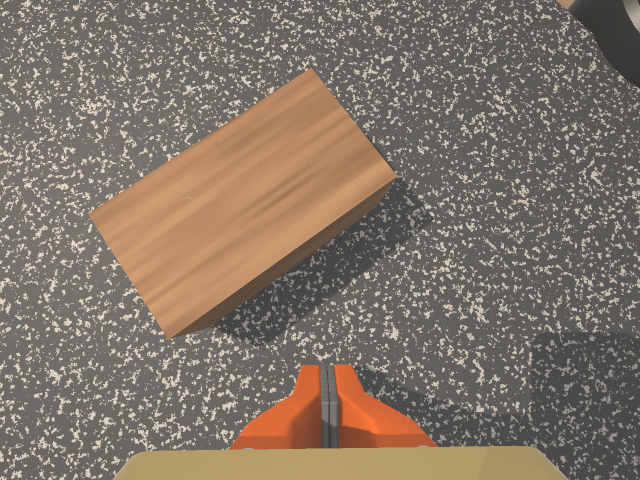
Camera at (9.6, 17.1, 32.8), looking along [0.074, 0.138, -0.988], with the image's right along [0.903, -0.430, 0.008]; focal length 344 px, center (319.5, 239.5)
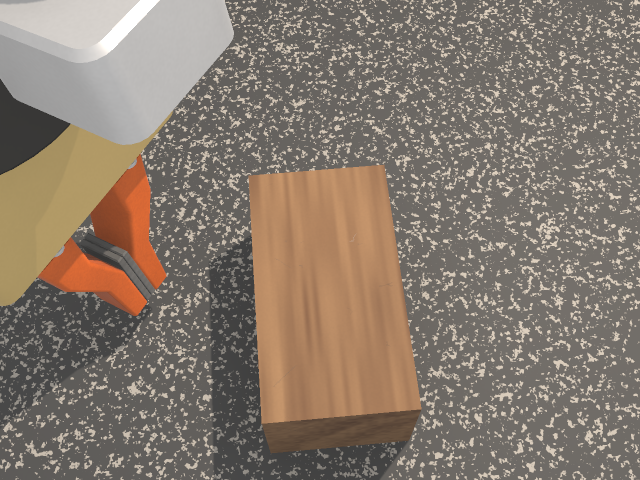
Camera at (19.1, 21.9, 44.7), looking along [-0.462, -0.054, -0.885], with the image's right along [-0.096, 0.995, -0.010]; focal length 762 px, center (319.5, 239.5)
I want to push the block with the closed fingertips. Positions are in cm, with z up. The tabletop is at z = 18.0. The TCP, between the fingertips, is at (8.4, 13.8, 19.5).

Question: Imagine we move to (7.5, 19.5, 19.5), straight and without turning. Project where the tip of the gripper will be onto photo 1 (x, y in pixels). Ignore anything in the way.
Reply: (241, 259)

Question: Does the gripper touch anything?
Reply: Yes
